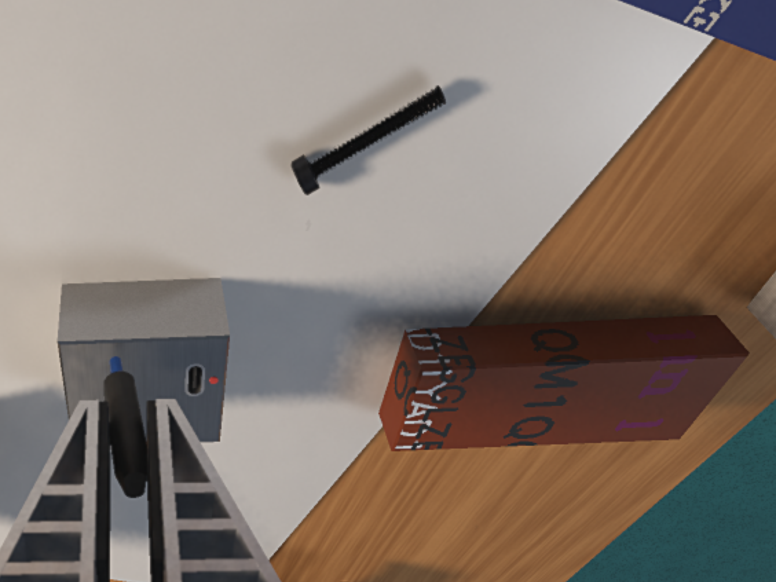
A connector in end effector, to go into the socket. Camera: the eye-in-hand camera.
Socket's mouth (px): (194, 380)
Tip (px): (115, 370)
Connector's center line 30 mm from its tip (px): (133, 474)
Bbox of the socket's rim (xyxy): [187, 366, 202, 394]
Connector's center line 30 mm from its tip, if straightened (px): (115, 475)
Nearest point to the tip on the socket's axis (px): (196, 399)
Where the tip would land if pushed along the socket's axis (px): (115, 351)

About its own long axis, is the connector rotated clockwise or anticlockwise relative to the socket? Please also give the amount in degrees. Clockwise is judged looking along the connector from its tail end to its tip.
Clockwise, 1.5°

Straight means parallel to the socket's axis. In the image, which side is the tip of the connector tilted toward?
Left

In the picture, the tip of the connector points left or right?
left

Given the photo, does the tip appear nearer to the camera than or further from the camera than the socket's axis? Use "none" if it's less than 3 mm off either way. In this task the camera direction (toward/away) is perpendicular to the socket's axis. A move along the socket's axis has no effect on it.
Nearer
